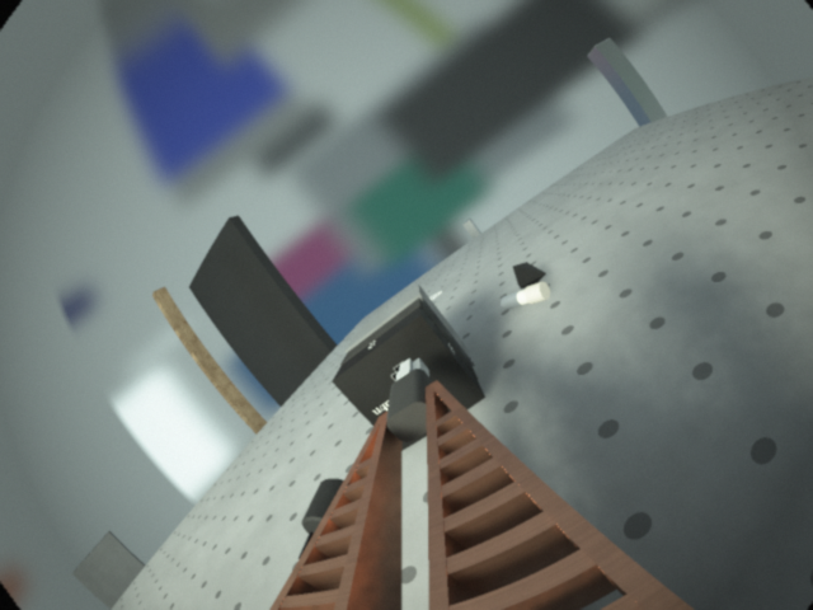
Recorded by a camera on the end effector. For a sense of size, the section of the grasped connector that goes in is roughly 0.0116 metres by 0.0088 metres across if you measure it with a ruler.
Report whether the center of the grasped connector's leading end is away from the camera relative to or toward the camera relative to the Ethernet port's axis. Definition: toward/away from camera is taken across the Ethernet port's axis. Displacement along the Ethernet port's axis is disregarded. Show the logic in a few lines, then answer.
Tip at (412, 371), Ethernet port at (406, 374)
Gap along the axis ≈ 13.8 mm
Pushed straight in, it lands at (412, 359)
Its miss has a component of 15.1 px toward the camera
Scale that way ≈ 1.97 px/mm
Offset = 15.1 / 1.97 = 7.7 mm
=> Toward
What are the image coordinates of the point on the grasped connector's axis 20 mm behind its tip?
(412, 392)
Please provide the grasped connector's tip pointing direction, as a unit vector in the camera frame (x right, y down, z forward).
[0.00, -0.19, 0.98]
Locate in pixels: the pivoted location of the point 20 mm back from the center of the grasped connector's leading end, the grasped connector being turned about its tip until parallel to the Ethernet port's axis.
(412, 392)
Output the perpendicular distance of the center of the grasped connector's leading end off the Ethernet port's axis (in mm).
8.2 mm
